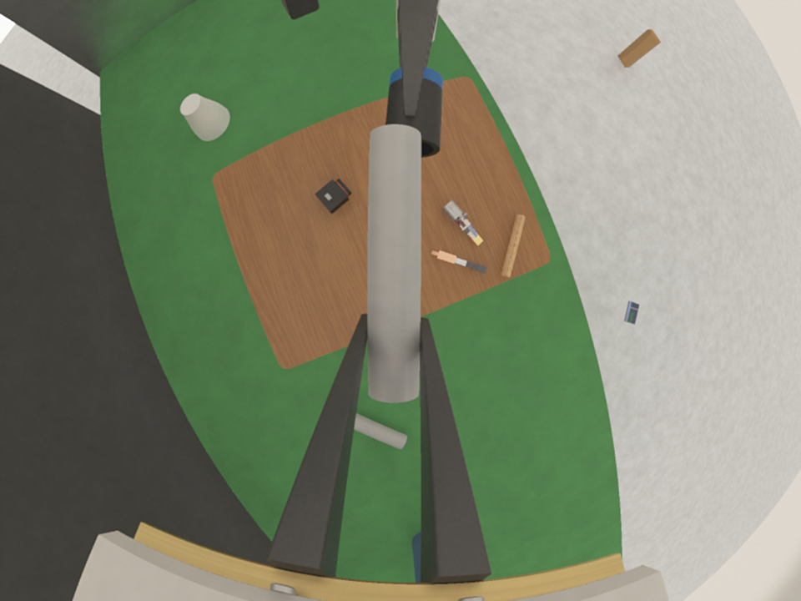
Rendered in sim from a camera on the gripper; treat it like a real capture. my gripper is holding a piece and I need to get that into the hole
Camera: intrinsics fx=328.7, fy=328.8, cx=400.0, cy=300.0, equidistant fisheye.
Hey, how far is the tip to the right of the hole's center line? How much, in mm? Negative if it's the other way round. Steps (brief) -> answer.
Tip at (395, 135), hole at (411, 148)
Gap along the axis ≈ 4.6 mm
Pushed straight in, it lands at (396, 125)
Its miss has a component of 17.1 px to the left
Scale that way ≈ 2.23 px/mm
Offset = 17.1 / 2.23 = 7.7 mm
Answer: -7.7

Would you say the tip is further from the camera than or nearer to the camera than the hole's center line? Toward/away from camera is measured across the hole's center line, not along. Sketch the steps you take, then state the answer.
Tip at (395, 135), hole at (411, 148)
Gap along the axis ≈ 4.6 mm
Pushed straight in, it lands at (396, 125)
Its miss has a component of 21.9 px nearer to the camera
Scale that way ≈ 0.85 px/mm
Offset = 21.9 / 0.85 = 25.8 mm
Answer: Nearer

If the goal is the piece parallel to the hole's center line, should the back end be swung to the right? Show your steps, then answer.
Tip at (395, 135)
50 mm back along its center line: (394, 255)
If it were straight, that would be at (386, 254)
The difference has a component of 8.1 px to the right
At about 2.57 px/mm, that's 8.1 / 2.57 = 3.2 mm
Its back end leans asin(3.2 / 50) = 4° that way, so its tip points to the left
Answer: No
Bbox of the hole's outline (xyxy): [389, 140, 433, 156]
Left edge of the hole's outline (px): (389, 147)
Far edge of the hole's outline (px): (410, 155)
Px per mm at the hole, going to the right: 2.1
